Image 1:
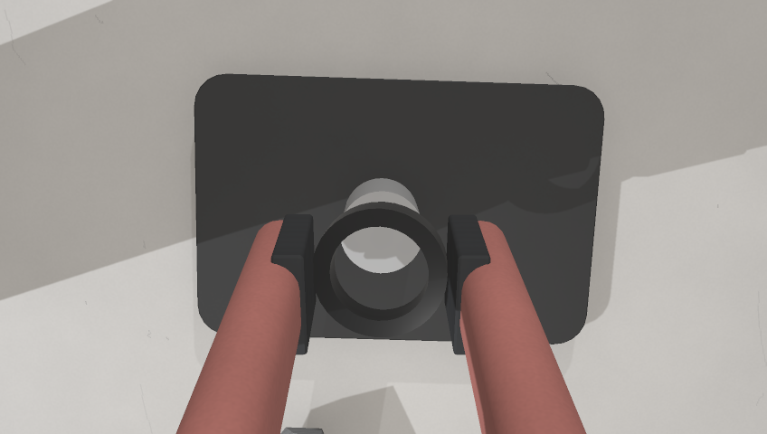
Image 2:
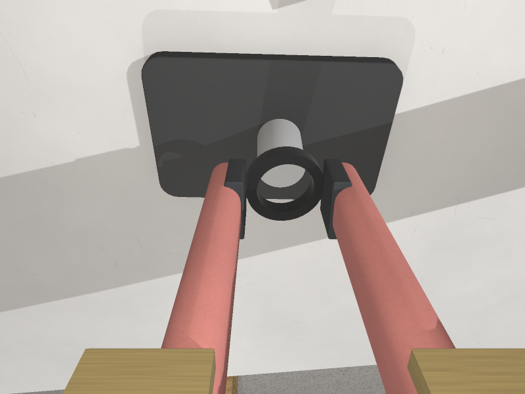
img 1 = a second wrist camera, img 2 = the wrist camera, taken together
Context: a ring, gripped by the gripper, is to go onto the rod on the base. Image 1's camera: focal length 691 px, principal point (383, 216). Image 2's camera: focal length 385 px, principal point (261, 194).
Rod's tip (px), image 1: (381, 232)
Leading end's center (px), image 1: (381, 265)
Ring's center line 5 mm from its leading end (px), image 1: (379, 271)
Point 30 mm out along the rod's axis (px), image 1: (382, 261)
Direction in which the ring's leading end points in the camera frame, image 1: [0.09, -0.25, 0.96]
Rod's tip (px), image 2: (281, 168)
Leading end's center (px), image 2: (283, 180)
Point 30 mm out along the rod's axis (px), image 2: (284, 212)
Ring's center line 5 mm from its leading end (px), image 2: (284, 186)
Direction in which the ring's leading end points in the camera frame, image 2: [-0.10, -0.56, 0.82]
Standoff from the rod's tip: 15 mm
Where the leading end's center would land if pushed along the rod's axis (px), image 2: (281, 159)
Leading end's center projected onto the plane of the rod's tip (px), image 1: (381, 250)
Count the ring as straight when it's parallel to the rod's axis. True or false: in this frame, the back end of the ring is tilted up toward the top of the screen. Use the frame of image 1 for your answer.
False
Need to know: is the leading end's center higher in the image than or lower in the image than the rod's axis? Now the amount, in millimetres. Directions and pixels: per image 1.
Lower, 5 mm
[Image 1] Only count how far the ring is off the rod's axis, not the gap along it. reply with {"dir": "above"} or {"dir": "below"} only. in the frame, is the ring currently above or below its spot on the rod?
{"dir": "below"}
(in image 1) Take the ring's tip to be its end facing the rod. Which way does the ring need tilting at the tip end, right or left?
Left
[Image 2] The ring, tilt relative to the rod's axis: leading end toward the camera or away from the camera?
Away
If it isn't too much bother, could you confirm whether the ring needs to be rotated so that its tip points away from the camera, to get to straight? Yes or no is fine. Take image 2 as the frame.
No
